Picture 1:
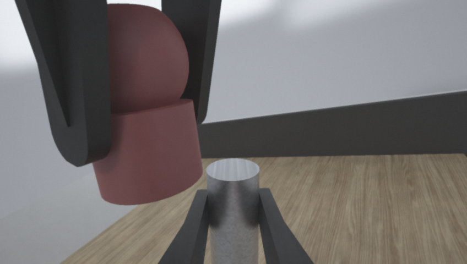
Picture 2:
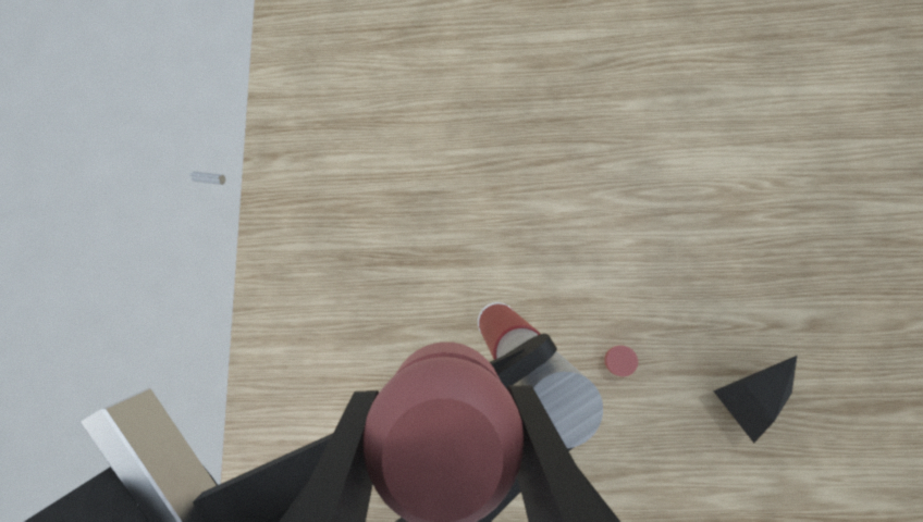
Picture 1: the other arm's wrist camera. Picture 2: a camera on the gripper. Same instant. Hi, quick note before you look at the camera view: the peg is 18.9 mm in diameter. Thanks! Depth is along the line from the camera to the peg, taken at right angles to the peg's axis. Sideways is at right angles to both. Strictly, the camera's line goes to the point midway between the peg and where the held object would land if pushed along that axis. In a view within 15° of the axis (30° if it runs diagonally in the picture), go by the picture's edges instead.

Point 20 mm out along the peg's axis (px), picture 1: [231, 113]
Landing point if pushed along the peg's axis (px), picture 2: [446, 388]
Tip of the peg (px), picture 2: [565, 410]
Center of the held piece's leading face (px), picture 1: [154, 179]
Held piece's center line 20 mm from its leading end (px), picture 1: [139, 103]
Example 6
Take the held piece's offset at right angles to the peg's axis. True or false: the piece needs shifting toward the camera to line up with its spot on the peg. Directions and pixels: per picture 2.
False
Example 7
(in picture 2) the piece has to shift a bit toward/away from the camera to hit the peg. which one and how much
away, 17 mm
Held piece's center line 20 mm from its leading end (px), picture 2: [444, 422]
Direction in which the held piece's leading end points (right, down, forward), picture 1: [0.10, 0.96, 0.25]
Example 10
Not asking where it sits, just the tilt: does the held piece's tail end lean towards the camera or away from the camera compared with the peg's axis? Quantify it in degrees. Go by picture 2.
5° towards
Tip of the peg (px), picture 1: [232, 168]
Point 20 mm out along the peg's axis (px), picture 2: [590, 443]
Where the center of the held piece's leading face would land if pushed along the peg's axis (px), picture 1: [157, 203]
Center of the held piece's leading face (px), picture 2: [446, 397]
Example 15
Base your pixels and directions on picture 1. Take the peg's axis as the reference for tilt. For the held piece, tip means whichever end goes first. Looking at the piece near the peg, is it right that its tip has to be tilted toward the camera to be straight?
No
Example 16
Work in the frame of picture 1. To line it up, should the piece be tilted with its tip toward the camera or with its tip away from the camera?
Tilt it 2° with its tip away from the camera.
